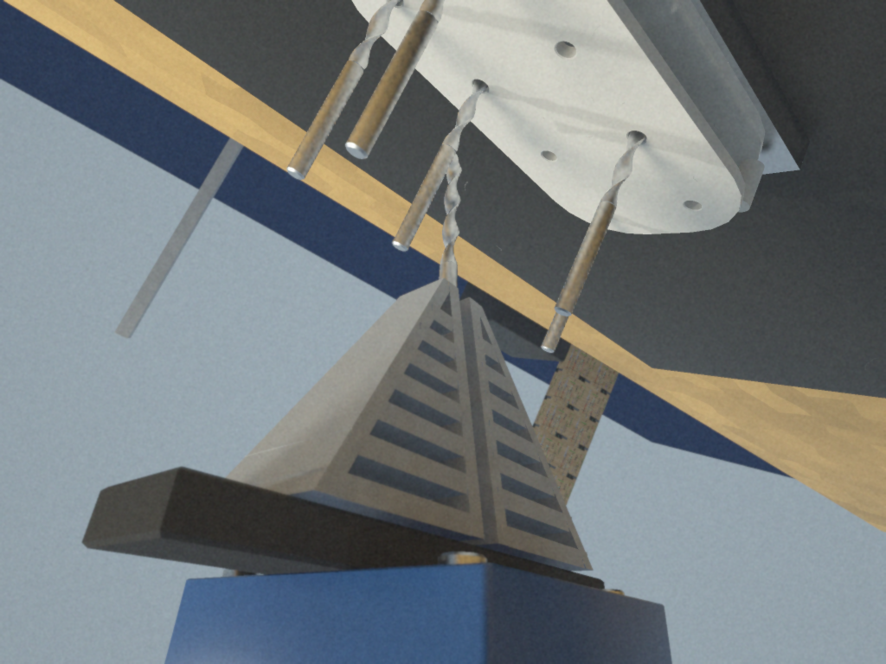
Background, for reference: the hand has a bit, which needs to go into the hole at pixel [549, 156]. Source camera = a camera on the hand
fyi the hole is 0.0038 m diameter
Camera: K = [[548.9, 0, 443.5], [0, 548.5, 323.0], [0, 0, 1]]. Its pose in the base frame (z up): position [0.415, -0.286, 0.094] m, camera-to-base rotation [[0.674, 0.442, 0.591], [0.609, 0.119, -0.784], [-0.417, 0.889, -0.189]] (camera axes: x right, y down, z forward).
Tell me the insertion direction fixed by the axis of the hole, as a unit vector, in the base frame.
[0.00, 0.00, -1.00]
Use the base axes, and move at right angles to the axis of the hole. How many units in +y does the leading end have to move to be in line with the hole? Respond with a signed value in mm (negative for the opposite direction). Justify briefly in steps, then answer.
Move right ≈ 19.3 mm, along [0.82, 0.58, 0.00]
Move away from the camera ≈ 7.0 mm, along [0.58, -0.82, 0.00]
y: 19.3 × 0.58 + 7.0 × -0.82 = 5.5 mm
Answer: +5.5
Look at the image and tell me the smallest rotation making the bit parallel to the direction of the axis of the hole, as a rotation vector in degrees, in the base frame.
[28, -3, 0]
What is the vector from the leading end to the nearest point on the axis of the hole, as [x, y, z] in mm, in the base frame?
[19.8, 5.4, 0.0]
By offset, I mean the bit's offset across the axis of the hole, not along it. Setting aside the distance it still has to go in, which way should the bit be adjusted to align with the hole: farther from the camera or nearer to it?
Farther
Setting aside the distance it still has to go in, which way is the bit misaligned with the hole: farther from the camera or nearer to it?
Nearer
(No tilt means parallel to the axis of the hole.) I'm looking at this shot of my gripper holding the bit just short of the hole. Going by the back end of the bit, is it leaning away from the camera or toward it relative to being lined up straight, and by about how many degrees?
Toward the camera, 22°
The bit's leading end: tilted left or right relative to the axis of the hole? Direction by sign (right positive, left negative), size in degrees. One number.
-18
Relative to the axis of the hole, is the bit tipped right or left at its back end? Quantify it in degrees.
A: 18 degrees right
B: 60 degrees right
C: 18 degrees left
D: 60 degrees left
A
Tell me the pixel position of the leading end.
(454, 158)
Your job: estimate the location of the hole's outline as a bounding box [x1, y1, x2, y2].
[541, 151, 556, 161]
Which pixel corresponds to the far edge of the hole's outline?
(546, 160)
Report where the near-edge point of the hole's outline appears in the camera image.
(551, 152)
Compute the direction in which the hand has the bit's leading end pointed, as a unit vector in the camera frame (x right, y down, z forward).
[0.05, -0.86, 0.51]
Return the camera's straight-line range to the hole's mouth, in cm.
13.9 cm
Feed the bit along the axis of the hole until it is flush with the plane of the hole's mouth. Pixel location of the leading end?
(481, 104)
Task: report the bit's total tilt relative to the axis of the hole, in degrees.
28 degrees
